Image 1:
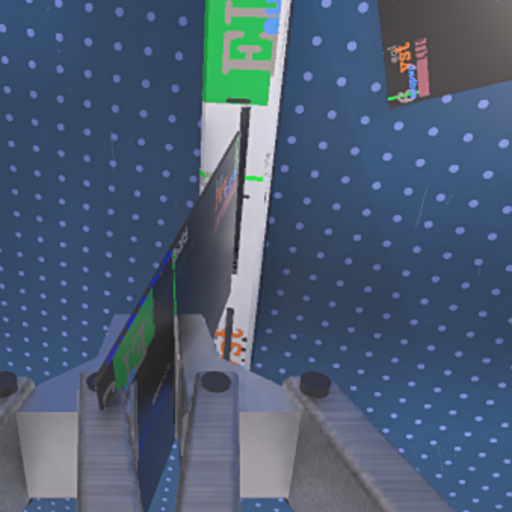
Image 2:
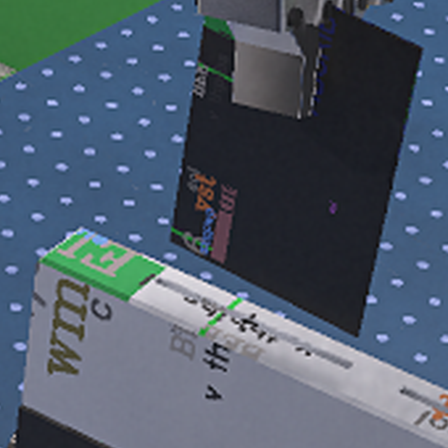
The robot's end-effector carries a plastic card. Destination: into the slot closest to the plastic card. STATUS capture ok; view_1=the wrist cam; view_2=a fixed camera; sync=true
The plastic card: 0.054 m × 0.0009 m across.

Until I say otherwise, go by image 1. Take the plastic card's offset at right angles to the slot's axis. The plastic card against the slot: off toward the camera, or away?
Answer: away
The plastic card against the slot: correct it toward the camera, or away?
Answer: toward the camera
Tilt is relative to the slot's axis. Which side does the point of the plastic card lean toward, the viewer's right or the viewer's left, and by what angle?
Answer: The viewer's right, 5°
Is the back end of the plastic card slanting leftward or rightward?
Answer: It slants leftward.
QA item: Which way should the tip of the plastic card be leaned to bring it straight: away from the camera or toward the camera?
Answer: The tip should be leaned 5° away from the camera.
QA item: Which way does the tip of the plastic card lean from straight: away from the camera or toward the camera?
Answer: The tip leans 5° toward the camera.
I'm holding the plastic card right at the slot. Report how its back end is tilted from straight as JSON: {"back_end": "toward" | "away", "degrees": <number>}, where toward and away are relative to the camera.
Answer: {"back_end": "away", "degrees": 5}
